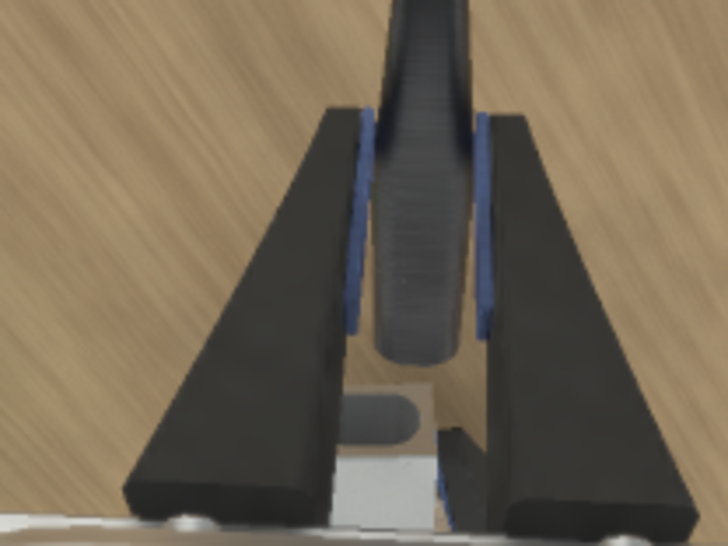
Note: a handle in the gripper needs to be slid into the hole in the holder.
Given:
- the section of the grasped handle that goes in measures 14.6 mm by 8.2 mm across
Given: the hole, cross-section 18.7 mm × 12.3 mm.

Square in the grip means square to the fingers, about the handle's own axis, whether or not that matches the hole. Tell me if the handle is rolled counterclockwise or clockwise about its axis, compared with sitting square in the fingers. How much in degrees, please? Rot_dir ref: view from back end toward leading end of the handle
0 degrees

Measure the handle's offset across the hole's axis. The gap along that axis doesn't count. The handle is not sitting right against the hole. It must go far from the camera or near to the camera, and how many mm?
Far from the camera, by 4.1 mm.

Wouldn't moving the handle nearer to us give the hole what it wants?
No

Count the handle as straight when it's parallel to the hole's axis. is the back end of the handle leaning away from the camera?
no

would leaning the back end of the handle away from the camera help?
yes

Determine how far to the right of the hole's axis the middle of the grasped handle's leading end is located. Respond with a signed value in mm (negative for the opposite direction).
7.8

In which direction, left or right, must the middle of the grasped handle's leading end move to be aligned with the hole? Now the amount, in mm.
left, 7.8 mm
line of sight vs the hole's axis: 42 degrees
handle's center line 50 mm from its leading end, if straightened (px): (426, 99)
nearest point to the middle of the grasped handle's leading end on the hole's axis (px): (371, 335)
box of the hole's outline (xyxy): [319, 393, 420, 446]
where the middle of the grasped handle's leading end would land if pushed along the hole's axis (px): (412, 437)
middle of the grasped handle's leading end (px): (415, 353)
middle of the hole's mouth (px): (370, 418)
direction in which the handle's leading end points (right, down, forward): [-0.02, 0.74, 0.67]
